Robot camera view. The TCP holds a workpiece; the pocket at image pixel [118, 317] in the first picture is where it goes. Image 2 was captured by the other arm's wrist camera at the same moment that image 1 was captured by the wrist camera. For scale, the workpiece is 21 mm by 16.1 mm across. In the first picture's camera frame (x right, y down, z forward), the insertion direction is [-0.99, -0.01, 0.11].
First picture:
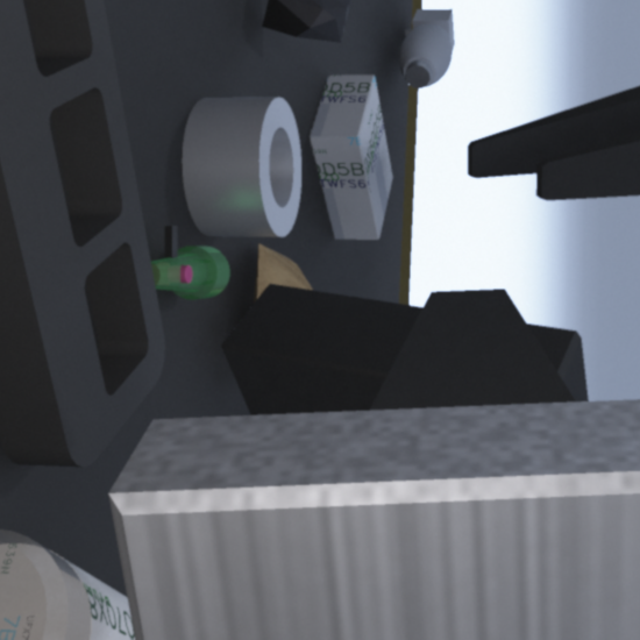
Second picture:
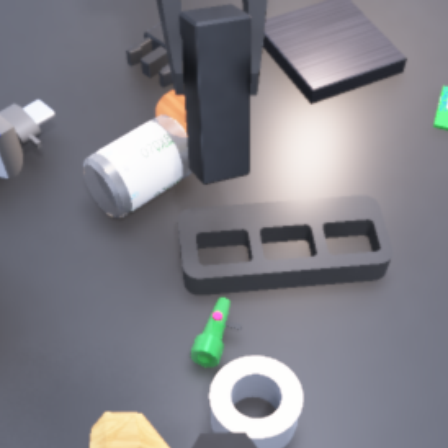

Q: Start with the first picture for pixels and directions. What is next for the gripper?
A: Tilt the workpiece's tail end 8° toward the top of the picture and 15° further from the camera, pivoting on its tip. Roll it 17° clockwise, as seen from its tail end. Shift the workpiece 0.0064 m toward the top of the picture and 0.0101 m further from the camera. Then guide it straight in.
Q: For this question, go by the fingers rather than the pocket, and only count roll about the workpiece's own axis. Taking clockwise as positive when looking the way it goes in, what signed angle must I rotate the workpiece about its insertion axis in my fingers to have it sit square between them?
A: 21°
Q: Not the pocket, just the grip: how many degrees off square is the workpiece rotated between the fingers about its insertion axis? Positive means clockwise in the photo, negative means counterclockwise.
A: -21°
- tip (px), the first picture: [260, 356]
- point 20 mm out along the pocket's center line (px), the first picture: [223, 319]
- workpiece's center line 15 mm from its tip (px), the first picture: [336, 371]
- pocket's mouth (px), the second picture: [223, 247]
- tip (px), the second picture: [219, 172]
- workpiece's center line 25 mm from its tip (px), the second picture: [217, 108]
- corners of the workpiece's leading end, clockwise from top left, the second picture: [191, 170], [233, 160], [247, 175], [204, 185]
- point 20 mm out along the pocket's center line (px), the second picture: [224, 213]
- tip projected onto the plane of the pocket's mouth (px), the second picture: [218, 227]
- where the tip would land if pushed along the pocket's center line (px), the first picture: [90, 352]
